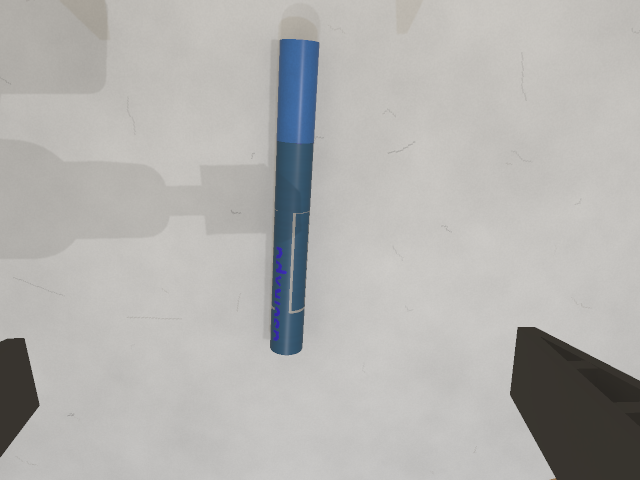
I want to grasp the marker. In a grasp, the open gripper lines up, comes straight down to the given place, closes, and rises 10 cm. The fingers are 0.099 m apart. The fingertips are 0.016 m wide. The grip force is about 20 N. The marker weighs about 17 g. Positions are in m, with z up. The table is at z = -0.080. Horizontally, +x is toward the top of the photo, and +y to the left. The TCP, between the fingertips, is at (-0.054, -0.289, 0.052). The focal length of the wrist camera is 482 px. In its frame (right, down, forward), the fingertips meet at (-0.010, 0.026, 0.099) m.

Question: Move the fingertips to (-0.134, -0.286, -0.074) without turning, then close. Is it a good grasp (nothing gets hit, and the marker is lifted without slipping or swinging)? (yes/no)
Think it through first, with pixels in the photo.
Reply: Open fingertips: (195, 370) and (390, 366)
Their height above the table: 0.006 m
Way in: clear.
Between the pads: nothing. They close 0.005 m to the side of it.
Answer: no
